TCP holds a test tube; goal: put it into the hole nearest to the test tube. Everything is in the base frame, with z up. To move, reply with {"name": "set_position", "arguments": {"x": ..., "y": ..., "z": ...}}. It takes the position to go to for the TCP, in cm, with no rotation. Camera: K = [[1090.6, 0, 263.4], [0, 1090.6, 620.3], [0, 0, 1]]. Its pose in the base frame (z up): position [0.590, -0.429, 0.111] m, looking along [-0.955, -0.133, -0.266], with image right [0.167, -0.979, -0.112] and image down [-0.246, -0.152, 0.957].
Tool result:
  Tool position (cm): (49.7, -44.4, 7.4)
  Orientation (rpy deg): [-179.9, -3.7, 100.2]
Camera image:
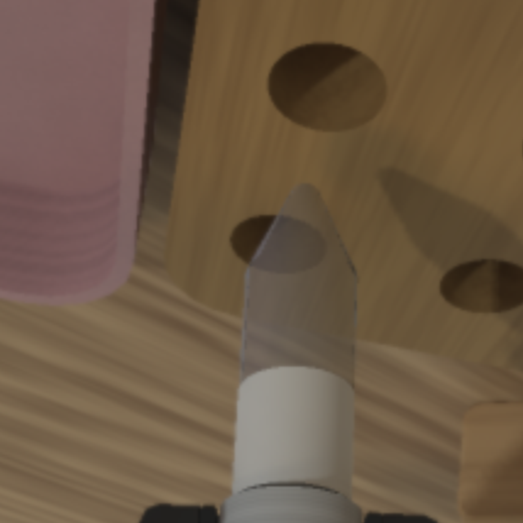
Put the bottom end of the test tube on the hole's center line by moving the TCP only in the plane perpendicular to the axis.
{"name": "set_position", "arguments": {"x": 50.0, "y": -44.5, "z": 7.4}}
